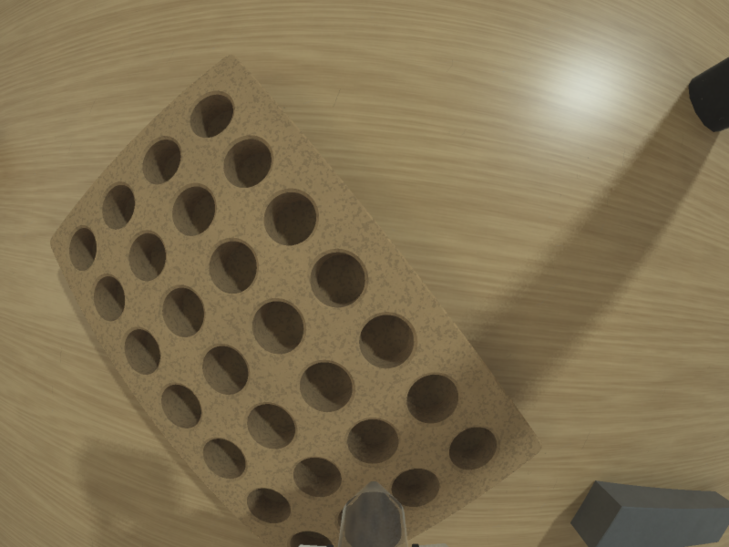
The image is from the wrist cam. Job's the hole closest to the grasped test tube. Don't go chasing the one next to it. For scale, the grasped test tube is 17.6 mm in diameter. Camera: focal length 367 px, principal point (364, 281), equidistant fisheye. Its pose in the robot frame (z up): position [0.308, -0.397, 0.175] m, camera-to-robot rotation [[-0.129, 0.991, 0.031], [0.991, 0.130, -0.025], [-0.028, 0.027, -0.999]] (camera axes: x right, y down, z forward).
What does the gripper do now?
It's lined up and straight, so slide it straight in.

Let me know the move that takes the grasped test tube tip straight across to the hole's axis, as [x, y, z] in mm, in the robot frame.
[-0.9, -0.5, 0.0]

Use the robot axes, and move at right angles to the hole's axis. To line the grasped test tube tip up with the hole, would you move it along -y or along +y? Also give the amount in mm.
-y, 1 mm

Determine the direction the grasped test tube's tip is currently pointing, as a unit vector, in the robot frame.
[0.00, 0.00, -1.00]

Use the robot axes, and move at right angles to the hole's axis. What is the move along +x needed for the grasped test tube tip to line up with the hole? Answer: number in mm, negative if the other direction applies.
-1
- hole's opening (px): (372, 443)
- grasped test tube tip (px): (373, 486)
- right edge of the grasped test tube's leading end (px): (380, 486)
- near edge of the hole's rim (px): (373, 420)
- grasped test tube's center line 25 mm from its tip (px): (373, 535)
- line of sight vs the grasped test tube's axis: 34 degrees
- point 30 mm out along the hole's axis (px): (372, 483)
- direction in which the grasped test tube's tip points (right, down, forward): [0.03, -0.03, 1.00]
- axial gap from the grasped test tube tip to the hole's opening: 30 mm
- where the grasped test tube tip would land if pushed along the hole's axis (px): (373, 445)
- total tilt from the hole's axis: 0 degrees
